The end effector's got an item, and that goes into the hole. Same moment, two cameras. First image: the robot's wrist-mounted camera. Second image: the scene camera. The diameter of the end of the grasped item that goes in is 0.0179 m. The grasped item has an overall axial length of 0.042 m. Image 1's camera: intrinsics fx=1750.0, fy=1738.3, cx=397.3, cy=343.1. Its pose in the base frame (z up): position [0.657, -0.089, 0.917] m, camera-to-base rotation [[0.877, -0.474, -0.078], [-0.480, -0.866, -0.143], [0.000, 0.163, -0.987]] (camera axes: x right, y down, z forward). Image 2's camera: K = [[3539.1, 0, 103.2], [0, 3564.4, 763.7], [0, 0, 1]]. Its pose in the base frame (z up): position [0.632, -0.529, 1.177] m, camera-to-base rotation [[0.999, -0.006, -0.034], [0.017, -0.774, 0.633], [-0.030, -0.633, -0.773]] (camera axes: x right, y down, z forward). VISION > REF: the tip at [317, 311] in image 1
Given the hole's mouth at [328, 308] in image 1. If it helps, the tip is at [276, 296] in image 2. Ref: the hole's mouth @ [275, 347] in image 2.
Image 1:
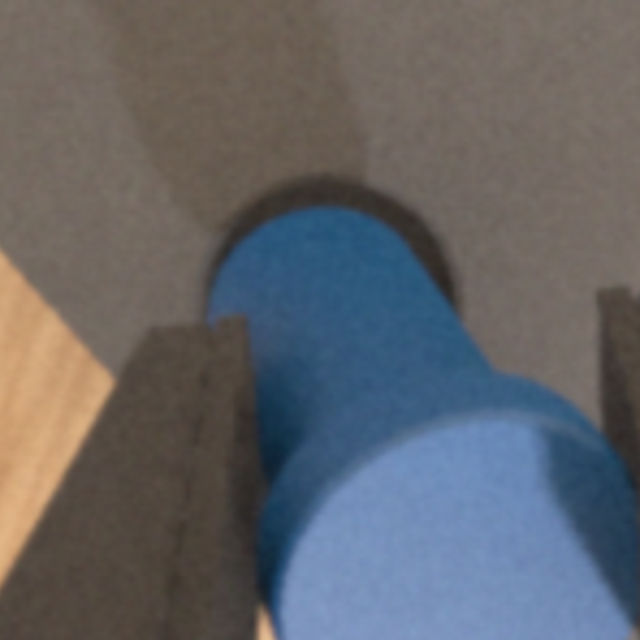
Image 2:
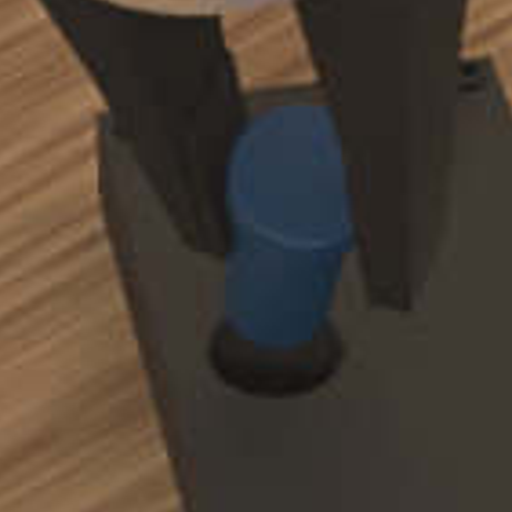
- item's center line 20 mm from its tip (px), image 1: [378, 423]
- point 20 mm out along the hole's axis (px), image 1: [318, 345]
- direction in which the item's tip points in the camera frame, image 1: [-0.26, -0.42, 0.87]
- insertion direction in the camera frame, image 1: [0.00, -0.16, 0.99]
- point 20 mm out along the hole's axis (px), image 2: [275, 256]
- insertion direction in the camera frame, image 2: [0.03, 0.63, 0.77]
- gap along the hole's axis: 10.2 mm
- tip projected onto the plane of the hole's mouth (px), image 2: [276, 341]
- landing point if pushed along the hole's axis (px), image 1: [323, 294]
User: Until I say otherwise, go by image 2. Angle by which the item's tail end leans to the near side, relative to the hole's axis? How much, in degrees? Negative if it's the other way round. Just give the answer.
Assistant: +21
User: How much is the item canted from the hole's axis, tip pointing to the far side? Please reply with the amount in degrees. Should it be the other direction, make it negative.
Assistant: +21
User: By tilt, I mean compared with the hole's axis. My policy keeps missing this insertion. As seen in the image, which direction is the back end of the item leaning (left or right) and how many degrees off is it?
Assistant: Right, 6 degrees
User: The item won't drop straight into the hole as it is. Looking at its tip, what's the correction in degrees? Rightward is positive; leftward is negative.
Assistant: +6°
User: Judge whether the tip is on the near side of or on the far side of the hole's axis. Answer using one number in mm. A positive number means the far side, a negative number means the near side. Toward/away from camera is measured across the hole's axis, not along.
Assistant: +1.3
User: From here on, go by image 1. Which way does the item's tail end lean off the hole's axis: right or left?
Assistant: right
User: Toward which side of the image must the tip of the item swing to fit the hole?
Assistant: Right
